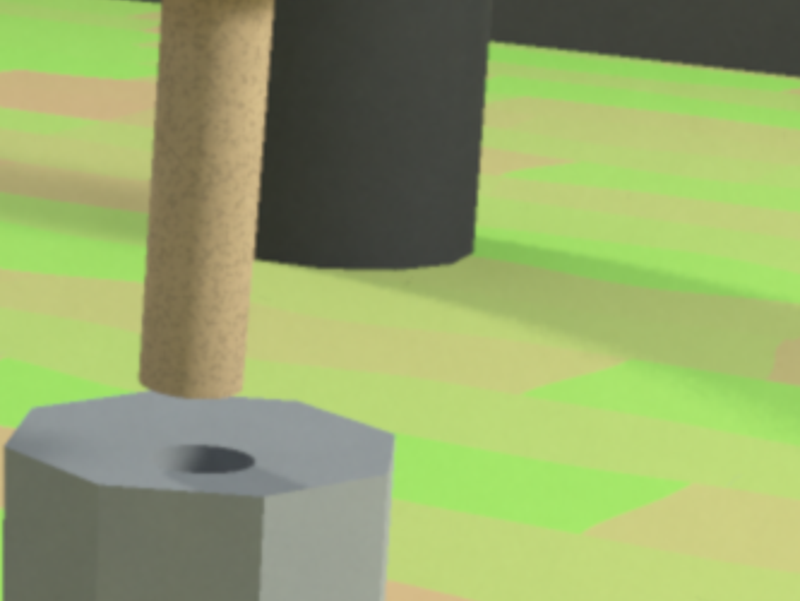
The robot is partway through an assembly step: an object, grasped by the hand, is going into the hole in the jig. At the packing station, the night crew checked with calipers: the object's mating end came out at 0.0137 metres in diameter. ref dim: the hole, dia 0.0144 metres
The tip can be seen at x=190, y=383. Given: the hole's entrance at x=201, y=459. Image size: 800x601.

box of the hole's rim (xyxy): [147, 444, 255, 473]
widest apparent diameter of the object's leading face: 105 px
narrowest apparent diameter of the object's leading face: 31 px
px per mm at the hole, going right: 7.5
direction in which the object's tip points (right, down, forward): [-0.10, 0.90, 0.42]
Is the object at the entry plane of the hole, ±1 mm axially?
no
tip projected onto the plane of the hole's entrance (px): x=187, y=462
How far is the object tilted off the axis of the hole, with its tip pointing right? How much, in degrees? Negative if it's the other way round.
-2.0
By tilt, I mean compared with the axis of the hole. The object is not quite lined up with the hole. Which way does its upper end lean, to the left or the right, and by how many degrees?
To the right, 2.0°
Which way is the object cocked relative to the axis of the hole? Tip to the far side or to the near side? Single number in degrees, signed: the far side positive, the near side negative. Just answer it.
+3.6
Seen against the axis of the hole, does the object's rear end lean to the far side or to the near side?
near side
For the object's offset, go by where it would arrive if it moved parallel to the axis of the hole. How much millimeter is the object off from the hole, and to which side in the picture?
1.8 mm to the left
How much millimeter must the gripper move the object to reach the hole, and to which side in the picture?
1.8 mm to the right
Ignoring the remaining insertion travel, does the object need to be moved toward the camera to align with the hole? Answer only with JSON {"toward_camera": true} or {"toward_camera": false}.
{"toward_camera": false}
